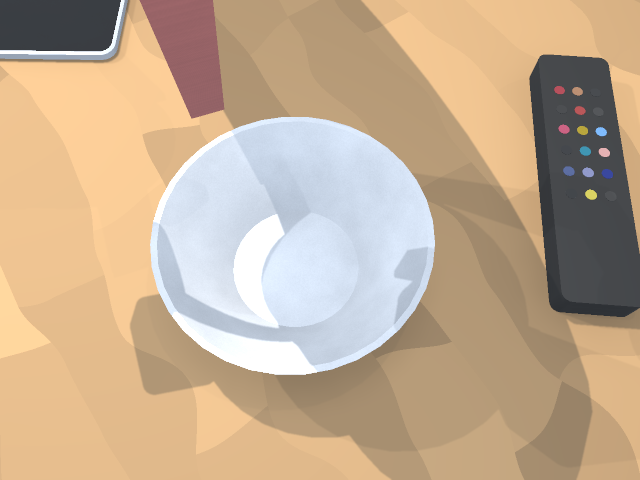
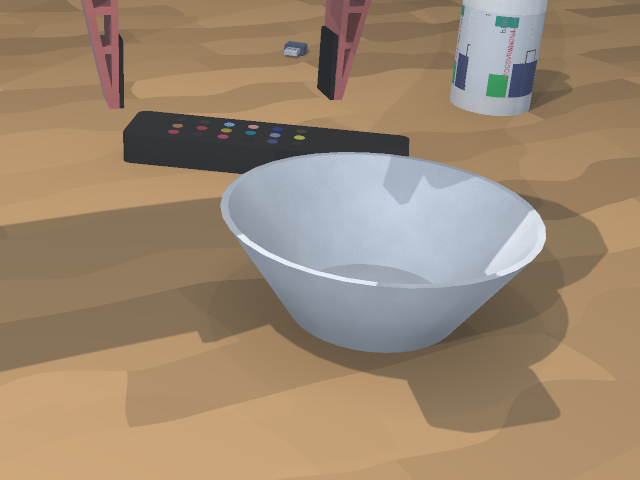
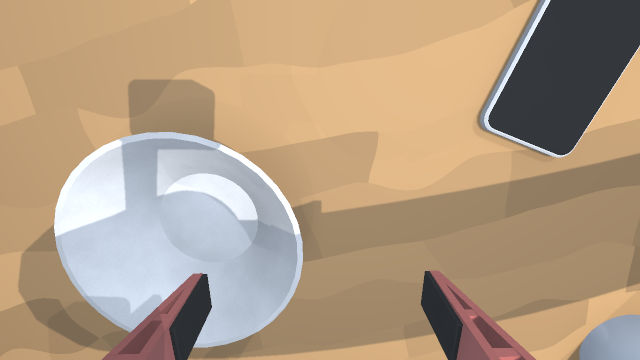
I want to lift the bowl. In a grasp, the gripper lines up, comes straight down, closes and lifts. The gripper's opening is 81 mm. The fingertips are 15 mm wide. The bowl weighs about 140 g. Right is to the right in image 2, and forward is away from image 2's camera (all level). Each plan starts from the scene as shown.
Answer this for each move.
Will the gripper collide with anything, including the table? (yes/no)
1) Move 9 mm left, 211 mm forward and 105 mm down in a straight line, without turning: yes
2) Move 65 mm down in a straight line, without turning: no
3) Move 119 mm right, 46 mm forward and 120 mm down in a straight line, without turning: yes
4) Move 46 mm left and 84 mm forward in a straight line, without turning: no
